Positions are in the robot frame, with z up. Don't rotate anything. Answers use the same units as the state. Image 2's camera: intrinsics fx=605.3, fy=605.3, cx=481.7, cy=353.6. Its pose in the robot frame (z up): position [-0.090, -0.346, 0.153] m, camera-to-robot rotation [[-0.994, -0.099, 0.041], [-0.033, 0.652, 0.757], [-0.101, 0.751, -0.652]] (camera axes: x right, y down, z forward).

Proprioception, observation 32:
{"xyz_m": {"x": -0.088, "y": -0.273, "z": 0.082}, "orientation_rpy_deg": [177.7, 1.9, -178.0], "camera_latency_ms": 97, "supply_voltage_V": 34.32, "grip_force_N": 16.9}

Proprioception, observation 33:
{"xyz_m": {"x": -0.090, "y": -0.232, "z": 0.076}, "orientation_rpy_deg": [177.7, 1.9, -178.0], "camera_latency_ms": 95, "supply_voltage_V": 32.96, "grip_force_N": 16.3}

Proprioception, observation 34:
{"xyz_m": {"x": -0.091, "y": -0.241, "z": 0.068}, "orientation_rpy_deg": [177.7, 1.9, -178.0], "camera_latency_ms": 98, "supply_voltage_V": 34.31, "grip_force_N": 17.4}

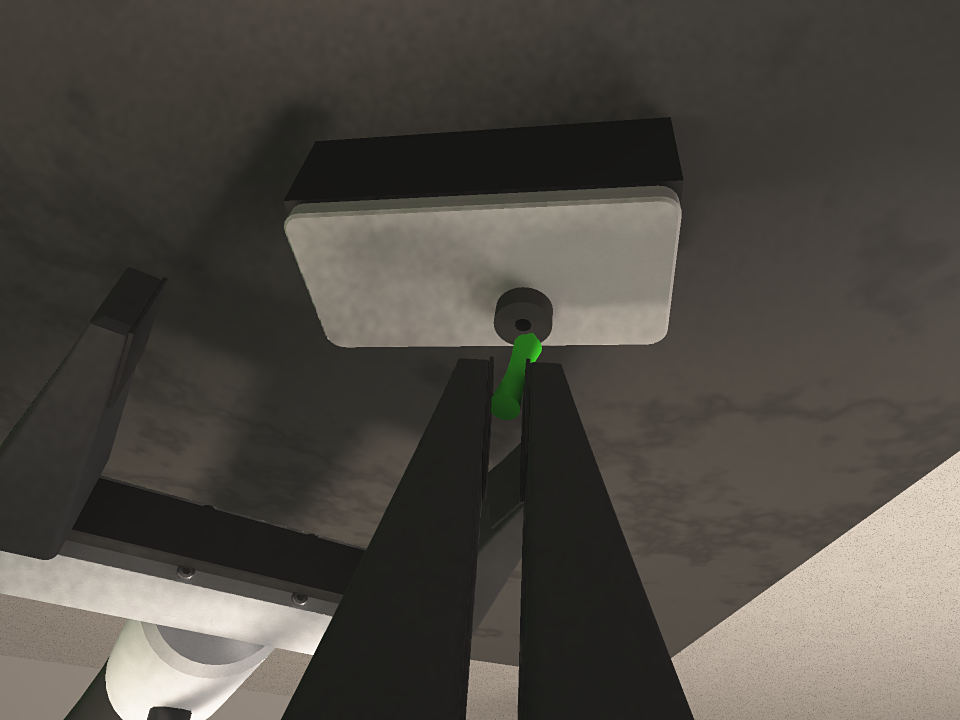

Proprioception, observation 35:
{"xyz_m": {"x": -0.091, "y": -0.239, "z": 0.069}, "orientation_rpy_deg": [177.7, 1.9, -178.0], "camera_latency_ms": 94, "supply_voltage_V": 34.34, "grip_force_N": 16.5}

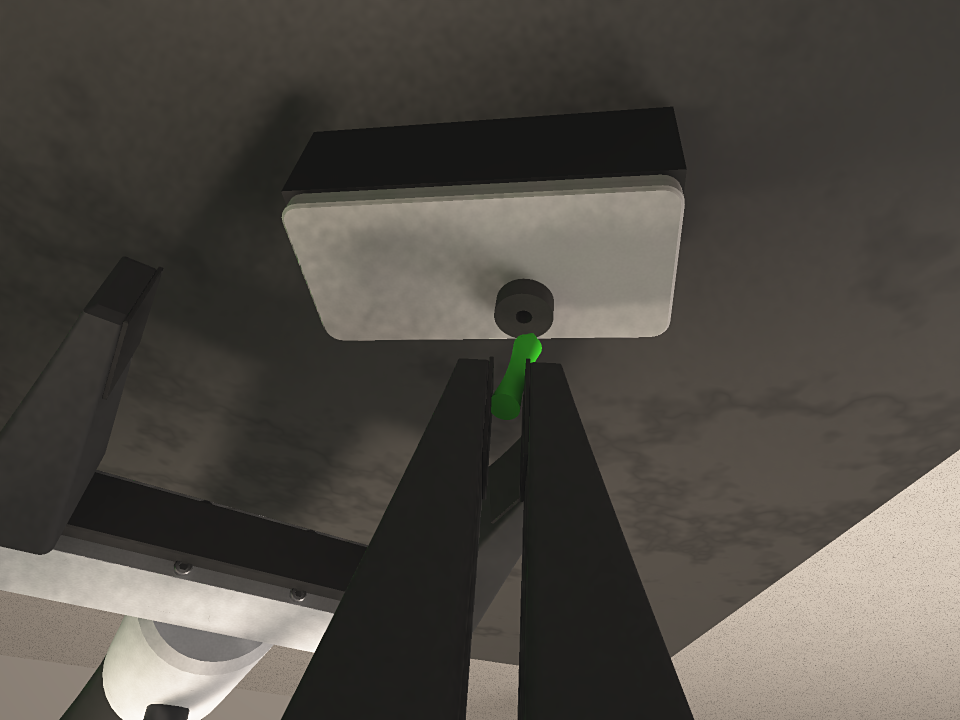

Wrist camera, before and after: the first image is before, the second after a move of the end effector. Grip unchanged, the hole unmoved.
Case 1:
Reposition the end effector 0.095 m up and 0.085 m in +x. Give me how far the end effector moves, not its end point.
{"x": 0.085, "y": 0.000, "z": 0.095}
